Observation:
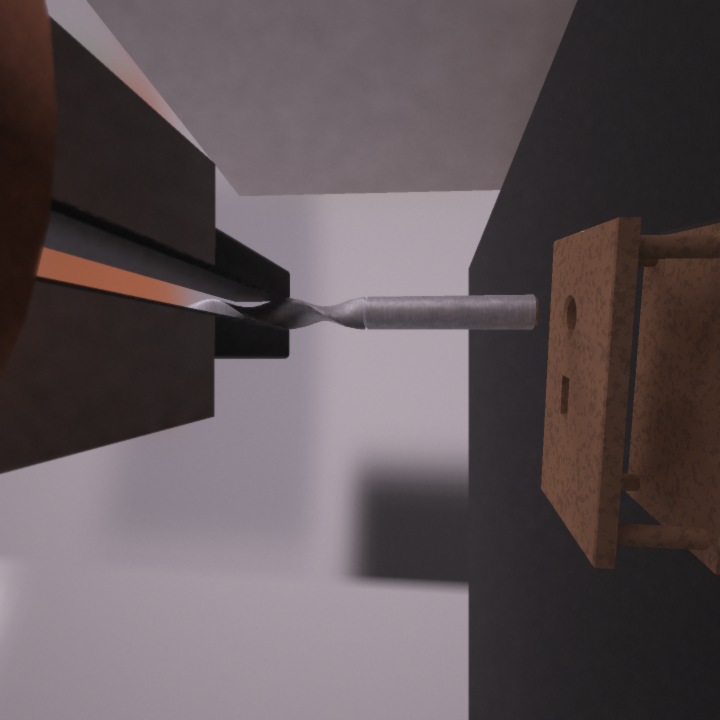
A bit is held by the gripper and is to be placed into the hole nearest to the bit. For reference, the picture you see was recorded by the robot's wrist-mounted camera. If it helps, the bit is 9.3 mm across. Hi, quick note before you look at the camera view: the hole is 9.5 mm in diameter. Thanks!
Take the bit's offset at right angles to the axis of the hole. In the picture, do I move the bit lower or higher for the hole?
Move it lower in the picture.
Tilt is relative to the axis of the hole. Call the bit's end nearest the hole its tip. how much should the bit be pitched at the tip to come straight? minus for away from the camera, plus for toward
-3°
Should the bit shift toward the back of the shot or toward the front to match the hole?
Toward the front
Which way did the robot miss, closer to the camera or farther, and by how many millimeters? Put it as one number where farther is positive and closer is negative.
+1.8 mm
